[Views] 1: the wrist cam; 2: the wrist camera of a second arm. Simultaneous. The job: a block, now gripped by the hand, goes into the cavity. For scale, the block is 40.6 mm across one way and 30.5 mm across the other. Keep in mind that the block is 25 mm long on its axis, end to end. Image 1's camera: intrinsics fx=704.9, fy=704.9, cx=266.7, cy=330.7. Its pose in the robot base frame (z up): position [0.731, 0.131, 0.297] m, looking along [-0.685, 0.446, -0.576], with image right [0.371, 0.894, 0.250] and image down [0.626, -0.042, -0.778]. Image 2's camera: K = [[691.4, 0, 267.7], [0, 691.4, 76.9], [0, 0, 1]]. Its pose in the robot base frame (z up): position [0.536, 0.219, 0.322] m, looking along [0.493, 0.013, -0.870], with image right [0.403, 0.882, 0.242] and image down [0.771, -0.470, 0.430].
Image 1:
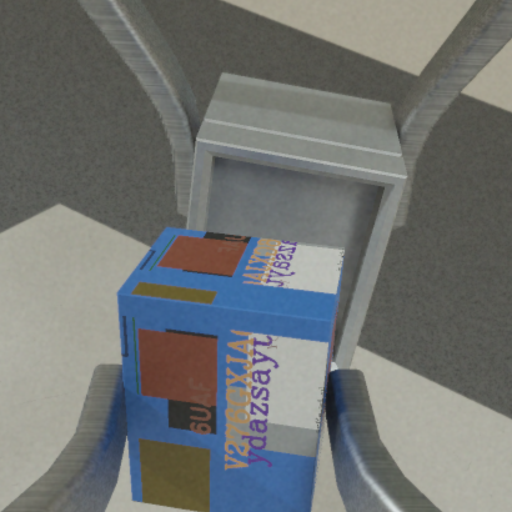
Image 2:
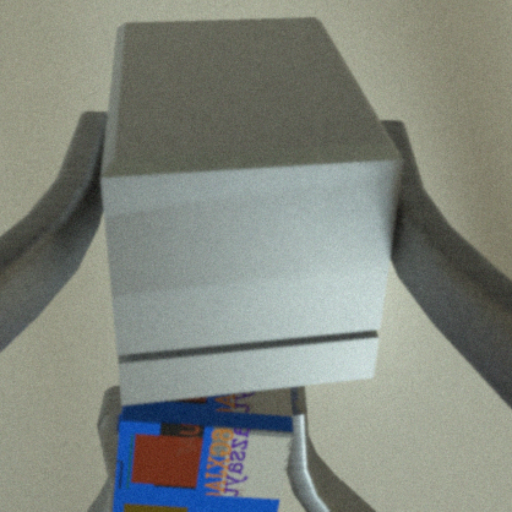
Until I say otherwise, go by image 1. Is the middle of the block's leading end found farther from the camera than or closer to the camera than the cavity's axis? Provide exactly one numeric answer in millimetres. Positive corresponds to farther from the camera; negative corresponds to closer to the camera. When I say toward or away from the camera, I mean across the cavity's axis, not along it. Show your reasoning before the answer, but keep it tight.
Image 1: leading end at [250, 339], cavity at [279, 272]
Image 2: leading end at [212, 342], cavity at [233, 281]
Let g be the gap along the axis, d the offset away from image 1's camera, and s the offset to the right in image 1
s ≈ -4.0 mm
In image 1 it looks 12.6 mm out along the axis: 0.52 g + 0.86 d + 0.02 s = 12.6
In image 2 it looks 11.9 mm out along the axis: 0.74 g - 0.68 d - 0.04 s = 11.9
Solving: g = 18.9 mm, d = 3.3 mm
=> +3.3
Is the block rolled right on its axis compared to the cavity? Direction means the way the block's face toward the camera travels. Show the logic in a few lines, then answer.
Across its leading end, its midline runs from [169, 328] to [333, 350]
Matched to the cavity, that would run from [170, 319] to [331, 358]
So it's rolled about 7° left
=> No
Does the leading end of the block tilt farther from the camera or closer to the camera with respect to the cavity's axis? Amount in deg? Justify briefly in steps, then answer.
If it were straight, the block would be seen about 37° from end-on
It's seen about 33° from end-on
Its rear end leans 37 - 33 = 4° closer to the camera, so its leading end points farther from the camera
=> 4° farther
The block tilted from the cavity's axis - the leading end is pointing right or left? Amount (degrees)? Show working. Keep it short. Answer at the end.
Leading end at [250, 339]
20 mm back along its center line: [226, 404]
If it were straight, that would be at [240, 413]
The difference has a component of 14.6 px left
At about 6.27 px/mm, that's 14.6 / 6.27 = 2.3 mm
Its rear end leans asin(2.3 / 20) = 7° that way, so its leading end points right
=> 7° right
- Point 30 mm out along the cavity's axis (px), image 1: [270, 364]
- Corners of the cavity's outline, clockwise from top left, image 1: [211, 158], [385, 190], [335, 366], [189, 341]
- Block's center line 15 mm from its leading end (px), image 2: [204, 398]
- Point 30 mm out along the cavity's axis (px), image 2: [232, 393]
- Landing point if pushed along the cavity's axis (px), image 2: [211, 269]
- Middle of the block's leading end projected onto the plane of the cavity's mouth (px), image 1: [258, 283]
